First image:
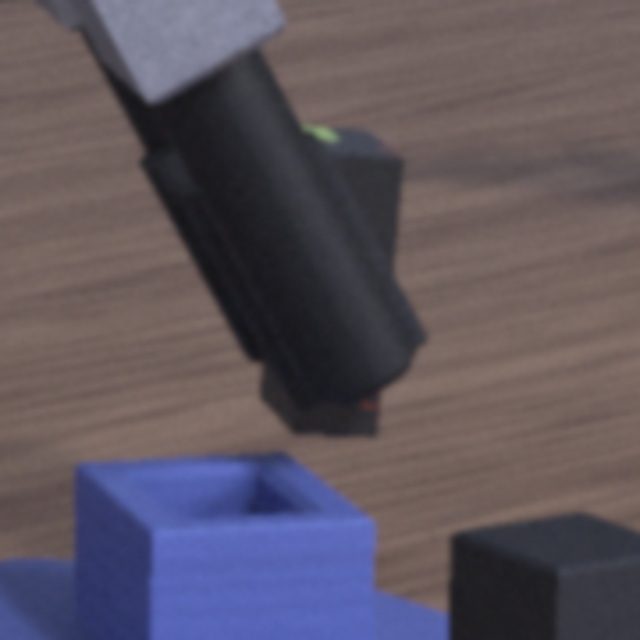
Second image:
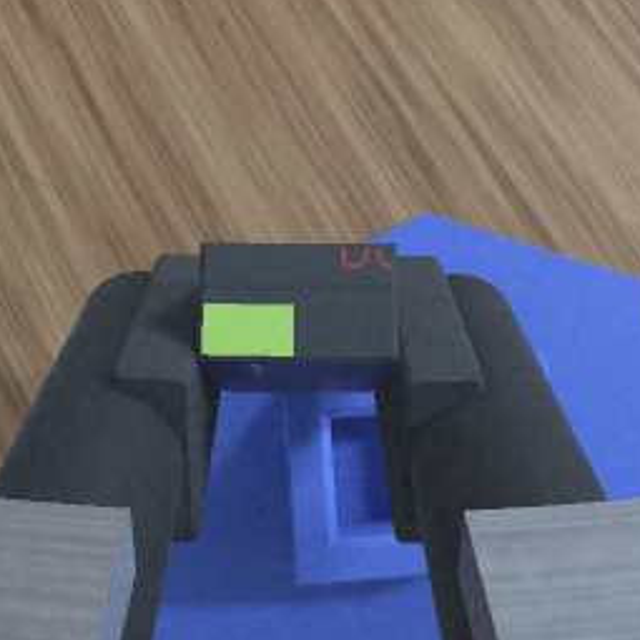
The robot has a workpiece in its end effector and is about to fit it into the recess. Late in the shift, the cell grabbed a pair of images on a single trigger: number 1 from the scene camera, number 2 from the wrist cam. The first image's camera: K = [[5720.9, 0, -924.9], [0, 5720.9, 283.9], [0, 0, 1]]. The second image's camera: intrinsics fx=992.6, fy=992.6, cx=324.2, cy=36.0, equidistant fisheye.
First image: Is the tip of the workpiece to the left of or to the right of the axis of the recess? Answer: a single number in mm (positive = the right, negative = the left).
11
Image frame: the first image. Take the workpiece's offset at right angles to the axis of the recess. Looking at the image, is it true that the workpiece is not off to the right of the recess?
No
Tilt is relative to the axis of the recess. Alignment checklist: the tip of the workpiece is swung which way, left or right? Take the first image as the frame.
left
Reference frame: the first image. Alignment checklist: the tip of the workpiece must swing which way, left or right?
right
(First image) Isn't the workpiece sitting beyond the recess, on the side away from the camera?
Yes
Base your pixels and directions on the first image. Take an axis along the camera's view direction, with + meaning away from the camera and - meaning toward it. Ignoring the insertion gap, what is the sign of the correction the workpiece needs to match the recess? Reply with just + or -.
-
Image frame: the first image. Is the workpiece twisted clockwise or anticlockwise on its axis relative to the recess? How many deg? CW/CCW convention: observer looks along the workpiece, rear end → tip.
4 degrees clockwise
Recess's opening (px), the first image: (221, 490)
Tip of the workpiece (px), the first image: (317, 420)
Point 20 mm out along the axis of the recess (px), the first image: (223, 318)
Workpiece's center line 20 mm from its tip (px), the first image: (333, 251)
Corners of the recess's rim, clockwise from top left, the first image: (132, 471), (256, 464), (312, 509), (185, 517)
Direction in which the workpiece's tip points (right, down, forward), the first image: [-0.05, 0.97, 0.22]
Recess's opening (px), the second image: (424, 471)
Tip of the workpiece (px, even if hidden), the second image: (297, 350)
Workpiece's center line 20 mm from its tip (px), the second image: (297, 324)
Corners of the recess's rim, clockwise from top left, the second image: (329, 418), (506, 402), (516, 521), (338, 539)
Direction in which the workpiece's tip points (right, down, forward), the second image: [-0.03, 0.42, 0.91]
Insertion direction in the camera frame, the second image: [-0.02, 0.35, 0.94]
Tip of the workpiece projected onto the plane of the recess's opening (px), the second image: (297, 351)
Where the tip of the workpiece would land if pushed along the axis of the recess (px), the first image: (316, 453)
